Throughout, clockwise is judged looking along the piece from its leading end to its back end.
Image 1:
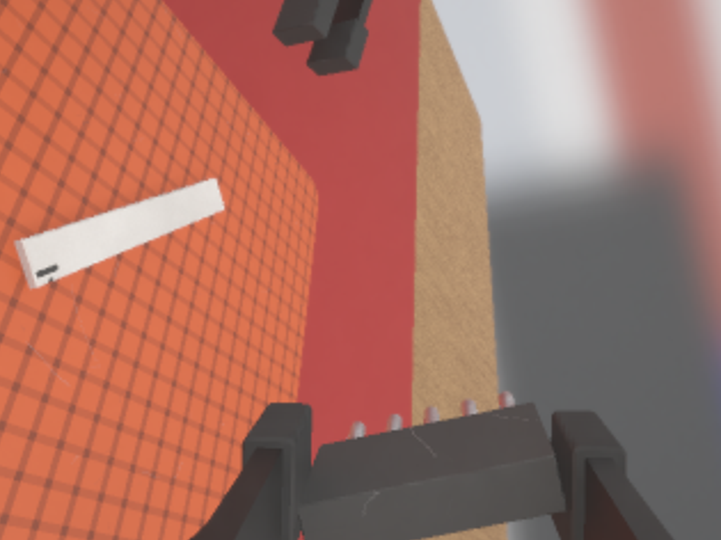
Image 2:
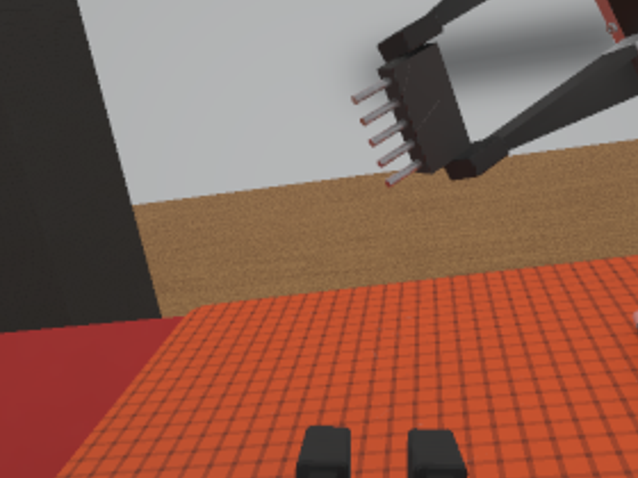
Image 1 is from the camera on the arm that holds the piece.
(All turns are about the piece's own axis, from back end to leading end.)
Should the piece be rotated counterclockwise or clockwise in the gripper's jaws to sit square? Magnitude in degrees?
14° counterclockwise

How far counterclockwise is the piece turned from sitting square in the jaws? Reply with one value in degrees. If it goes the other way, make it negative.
-14

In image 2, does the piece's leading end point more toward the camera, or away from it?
toward

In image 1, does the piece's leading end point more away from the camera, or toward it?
away
